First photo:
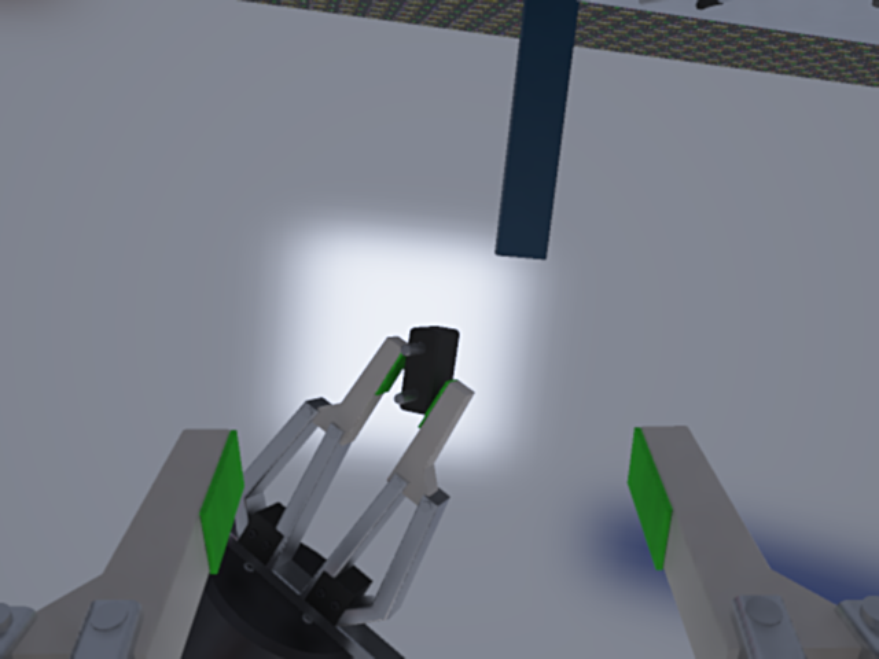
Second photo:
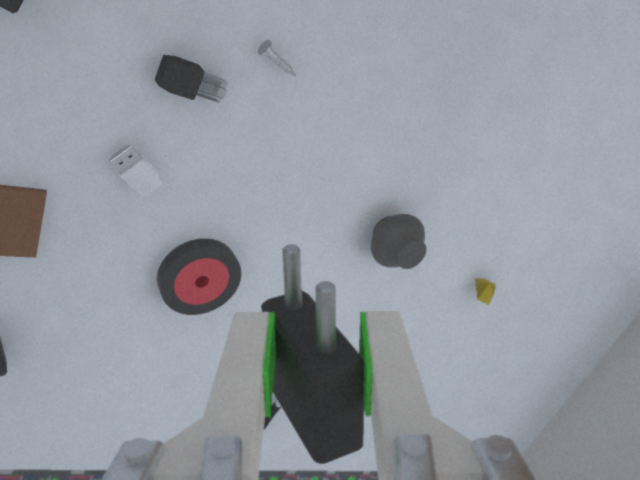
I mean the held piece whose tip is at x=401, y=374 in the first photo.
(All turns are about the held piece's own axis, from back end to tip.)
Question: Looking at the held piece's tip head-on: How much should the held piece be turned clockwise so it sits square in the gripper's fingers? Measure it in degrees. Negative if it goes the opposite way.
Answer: +25

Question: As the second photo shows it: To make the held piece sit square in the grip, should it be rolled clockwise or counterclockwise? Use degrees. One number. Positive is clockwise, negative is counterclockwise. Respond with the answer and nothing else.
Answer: +25

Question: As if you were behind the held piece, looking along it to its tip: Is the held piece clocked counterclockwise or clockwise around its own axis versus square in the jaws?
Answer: clockwise

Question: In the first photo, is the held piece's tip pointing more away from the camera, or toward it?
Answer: toward

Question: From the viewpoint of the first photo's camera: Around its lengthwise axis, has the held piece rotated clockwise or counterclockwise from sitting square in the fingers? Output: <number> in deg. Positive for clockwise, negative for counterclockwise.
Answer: -25
